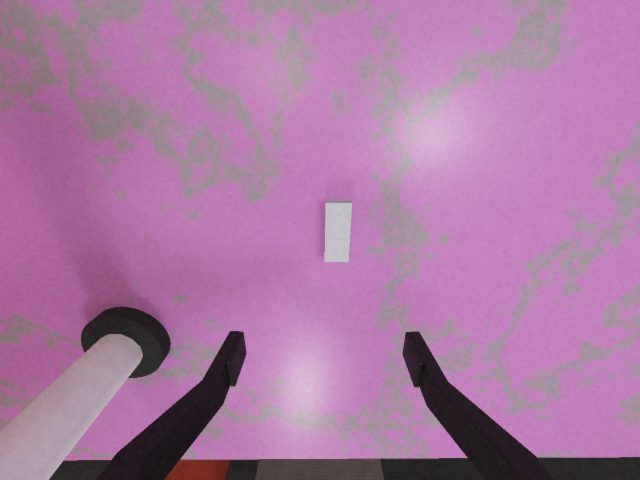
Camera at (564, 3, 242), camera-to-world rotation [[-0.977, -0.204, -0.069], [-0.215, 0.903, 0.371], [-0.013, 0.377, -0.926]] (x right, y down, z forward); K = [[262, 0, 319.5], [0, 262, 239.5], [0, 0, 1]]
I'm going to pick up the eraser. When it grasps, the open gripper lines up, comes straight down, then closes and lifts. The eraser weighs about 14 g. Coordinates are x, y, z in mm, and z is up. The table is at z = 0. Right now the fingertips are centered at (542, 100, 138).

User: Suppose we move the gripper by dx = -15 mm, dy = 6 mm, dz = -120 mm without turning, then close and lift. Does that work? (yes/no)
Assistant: no

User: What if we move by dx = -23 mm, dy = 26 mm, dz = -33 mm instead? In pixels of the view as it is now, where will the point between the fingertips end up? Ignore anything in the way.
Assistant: (348, 341)

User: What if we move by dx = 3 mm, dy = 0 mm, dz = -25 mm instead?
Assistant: (319, 310)

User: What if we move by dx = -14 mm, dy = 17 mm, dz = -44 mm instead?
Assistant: (338, 318)
